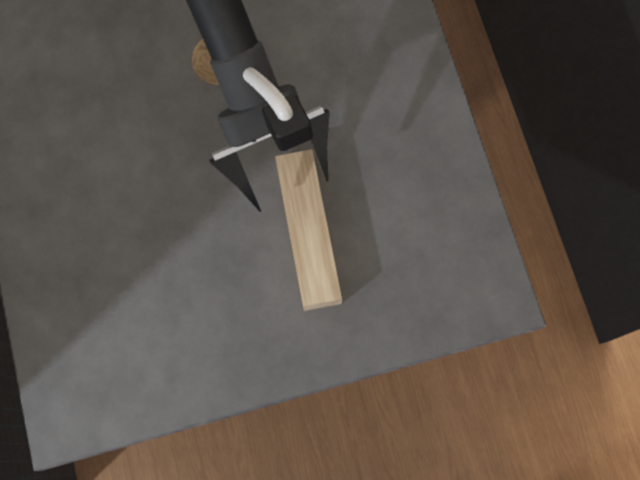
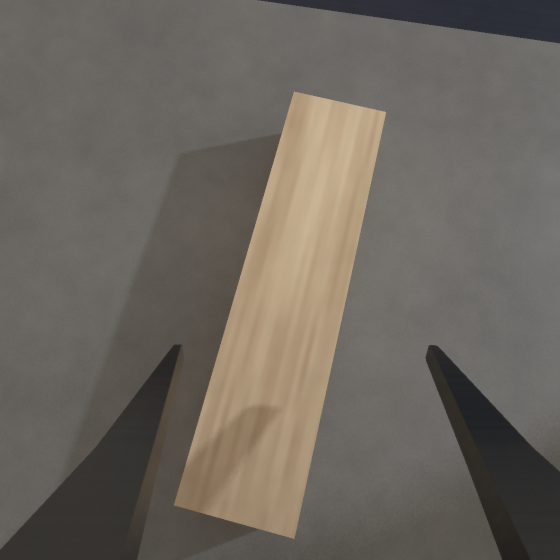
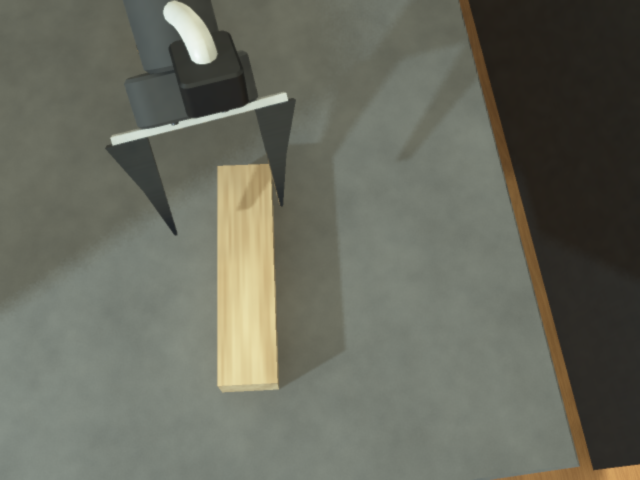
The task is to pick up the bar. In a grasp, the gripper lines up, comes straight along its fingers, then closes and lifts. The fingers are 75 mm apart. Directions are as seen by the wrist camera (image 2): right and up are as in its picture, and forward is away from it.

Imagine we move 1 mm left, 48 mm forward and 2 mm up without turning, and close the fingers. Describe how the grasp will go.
It's held firmly, and lifts cleanly.

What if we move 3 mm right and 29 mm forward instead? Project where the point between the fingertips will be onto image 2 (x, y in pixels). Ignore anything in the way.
(308, 338)

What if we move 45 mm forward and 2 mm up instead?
(299, 328)

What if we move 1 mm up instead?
(305, 349)

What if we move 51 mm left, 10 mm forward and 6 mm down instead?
(148, 362)
